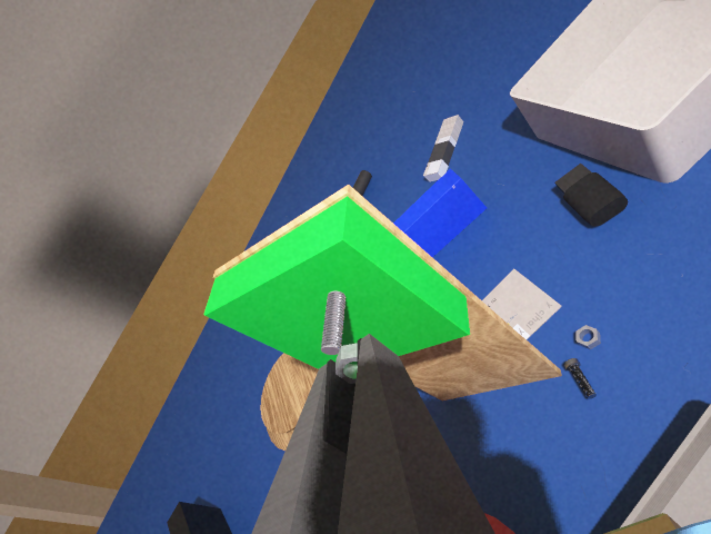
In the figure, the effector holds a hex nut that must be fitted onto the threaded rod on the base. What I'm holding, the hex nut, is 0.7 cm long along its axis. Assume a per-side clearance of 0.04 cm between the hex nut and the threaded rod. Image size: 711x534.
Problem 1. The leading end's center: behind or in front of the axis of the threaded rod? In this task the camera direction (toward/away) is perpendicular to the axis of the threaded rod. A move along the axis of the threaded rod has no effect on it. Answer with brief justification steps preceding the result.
Leading end at [355, 355], threaded rod at [330, 350]
Gap along the axis ≈ 5.2 mm
Pushed straight on, it lands at [356, 342]
Its miss has a component of 10.3 px toward the viewer
Scale that way ≈ 1.16 px/mm
Offset = 10.3 / 1.16 = 8.9 mm
Final answer: In front
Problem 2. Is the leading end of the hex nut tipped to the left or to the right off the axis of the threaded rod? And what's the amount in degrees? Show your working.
Leading end at [355, 355]
10 mm back along its center line: [355, 377]
If it were straight, that would be at [353, 382]
The difference has a component of 1.5 px to the right
At about 2.88 px/mm, that's 1.5 / 2.88 = 0.5 mm
Its tail end leans asin(0.5 / 10) = 3° that way, so its leading end points to the left
Final answer: Left, 3°
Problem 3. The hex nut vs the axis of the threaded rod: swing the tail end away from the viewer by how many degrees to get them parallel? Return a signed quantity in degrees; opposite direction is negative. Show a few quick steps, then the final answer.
If it were straight, the hex nut would be seen about 65° from end-on
It's seen about 46° from end-on
Its tail end leans 65 - 46 = 19° toward the viewer, so its leading end points away from the viewer
Final answer: +19
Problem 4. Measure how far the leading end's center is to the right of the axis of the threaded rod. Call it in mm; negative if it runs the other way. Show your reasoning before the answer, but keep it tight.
Leading end at [355, 355], threaded rod at [330, 350]
Gap along the axis ≈ 5.2 mm
Pushed straight on, it lands at [356, 342]
Its miss has a component of 24.9 px to the right
Scale that way ≈ 2.64 px/mm
Offset = 24.9 / 2.64 = 9.4 mm
Final answer: +9.4
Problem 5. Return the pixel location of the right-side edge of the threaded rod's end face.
[340, 351]
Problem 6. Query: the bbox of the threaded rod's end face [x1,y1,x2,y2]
[320, 346, 340, 355]
